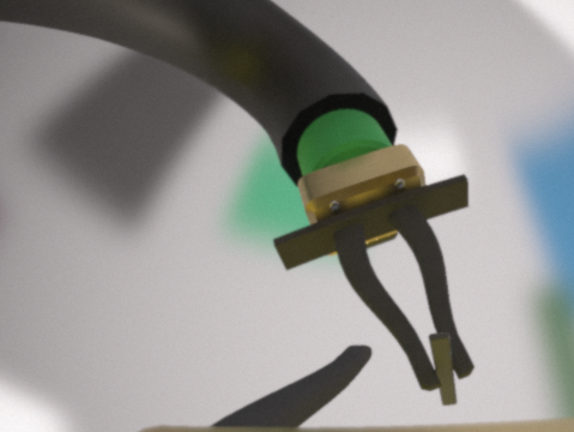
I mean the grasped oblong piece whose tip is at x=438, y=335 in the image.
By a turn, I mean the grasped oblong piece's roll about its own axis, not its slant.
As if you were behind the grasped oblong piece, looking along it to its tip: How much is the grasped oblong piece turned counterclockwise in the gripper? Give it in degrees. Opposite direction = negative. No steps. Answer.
18

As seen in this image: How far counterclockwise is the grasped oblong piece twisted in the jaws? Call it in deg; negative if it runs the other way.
-18

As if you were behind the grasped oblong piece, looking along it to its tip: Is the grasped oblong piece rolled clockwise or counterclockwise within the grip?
counterclockwise
